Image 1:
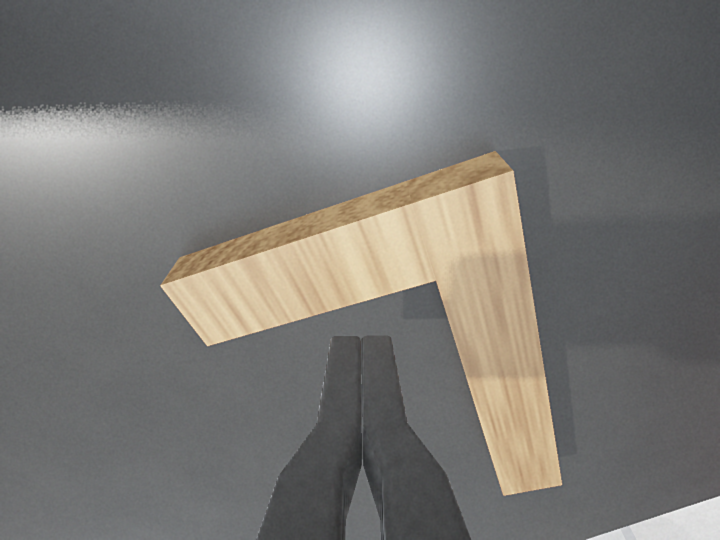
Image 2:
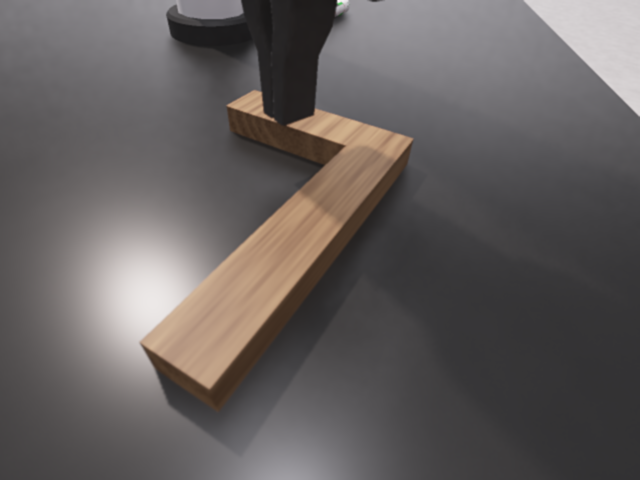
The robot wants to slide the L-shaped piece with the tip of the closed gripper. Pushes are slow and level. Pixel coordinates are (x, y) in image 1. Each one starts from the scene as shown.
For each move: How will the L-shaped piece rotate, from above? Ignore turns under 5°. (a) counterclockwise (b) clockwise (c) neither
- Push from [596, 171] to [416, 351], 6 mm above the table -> a
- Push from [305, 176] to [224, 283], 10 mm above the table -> a
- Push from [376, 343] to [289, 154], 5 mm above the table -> b
